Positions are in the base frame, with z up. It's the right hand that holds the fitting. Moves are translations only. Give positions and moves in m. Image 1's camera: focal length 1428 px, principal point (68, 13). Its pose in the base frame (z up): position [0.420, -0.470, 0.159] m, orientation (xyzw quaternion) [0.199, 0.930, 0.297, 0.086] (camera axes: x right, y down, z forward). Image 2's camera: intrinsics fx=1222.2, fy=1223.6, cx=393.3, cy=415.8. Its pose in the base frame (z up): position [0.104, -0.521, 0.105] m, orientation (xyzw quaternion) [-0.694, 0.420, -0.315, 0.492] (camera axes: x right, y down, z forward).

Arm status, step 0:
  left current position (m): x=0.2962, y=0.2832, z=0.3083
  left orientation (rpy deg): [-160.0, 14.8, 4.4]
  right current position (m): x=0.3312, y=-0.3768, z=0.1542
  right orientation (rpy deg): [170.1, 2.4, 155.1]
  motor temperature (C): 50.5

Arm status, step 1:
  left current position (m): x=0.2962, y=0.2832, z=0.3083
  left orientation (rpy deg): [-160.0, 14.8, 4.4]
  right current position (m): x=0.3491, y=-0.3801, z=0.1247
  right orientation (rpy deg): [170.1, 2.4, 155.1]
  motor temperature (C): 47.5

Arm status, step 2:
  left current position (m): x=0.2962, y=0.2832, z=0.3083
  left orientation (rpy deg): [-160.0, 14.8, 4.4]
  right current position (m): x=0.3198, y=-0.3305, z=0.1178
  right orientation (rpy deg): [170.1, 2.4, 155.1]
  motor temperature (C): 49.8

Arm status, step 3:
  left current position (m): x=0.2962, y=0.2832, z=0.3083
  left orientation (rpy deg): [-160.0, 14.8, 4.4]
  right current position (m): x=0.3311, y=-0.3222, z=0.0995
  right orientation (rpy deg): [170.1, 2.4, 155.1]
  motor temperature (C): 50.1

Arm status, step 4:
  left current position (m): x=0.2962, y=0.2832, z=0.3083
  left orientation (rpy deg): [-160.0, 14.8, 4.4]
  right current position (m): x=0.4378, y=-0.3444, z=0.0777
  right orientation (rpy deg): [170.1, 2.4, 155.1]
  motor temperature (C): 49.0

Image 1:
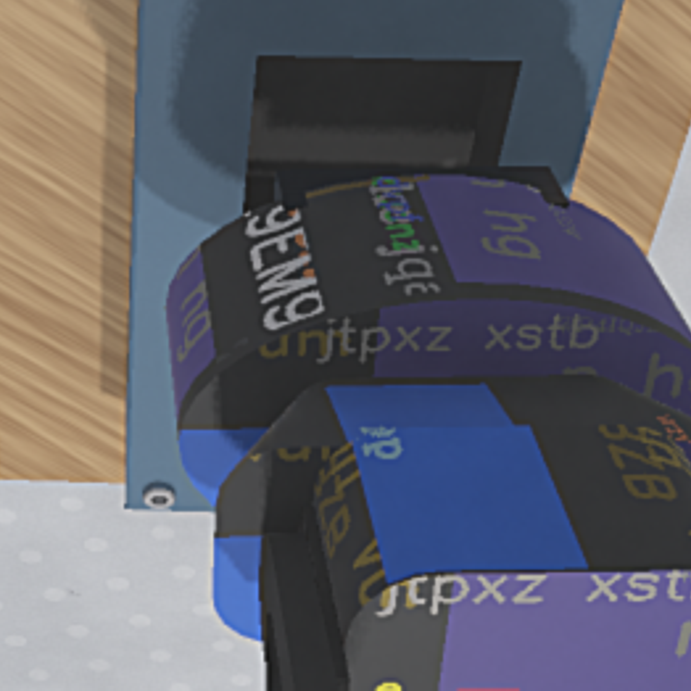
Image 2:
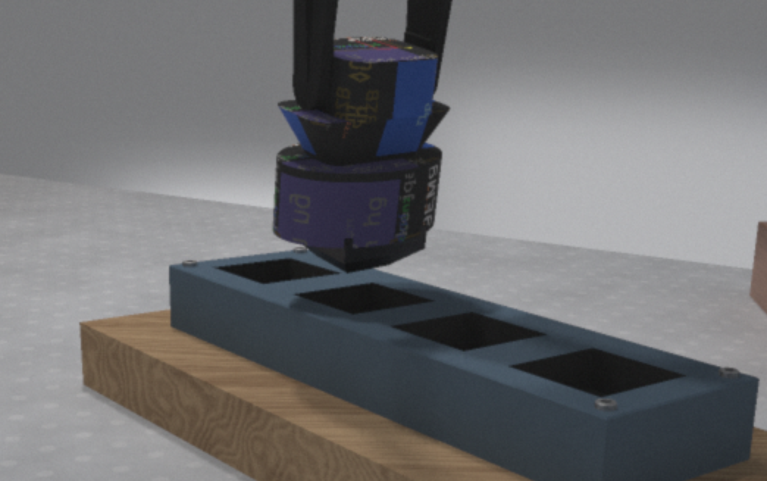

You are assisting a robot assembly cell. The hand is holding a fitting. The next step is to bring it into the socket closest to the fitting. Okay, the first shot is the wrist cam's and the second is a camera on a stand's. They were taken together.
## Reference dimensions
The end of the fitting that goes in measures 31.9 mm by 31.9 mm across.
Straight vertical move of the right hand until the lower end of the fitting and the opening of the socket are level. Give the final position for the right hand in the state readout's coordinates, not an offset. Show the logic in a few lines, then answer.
Now at x=0.4378, y=-0.3444, z=0.0777
Move by x=0.0000, y=0.0000, z=-0.0112
x: 0.4378 + 0.0000 = 0.4378
y: -0.3444 + 0.0000 = -0.3444
z: 0.0777 - 0.0112 = 0.0665
Answer: x=0.4378, y=-0.3444, z=0.0665
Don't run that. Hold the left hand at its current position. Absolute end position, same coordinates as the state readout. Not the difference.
x=0.2962, y=0.2832, z=0.3083
